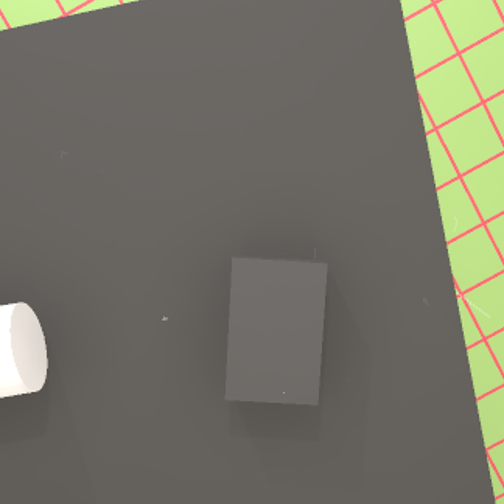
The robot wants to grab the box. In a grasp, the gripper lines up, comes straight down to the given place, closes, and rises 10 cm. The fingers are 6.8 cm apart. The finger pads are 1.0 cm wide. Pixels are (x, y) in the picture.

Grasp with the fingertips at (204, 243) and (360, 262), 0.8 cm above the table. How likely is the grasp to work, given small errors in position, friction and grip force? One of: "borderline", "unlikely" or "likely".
borderline
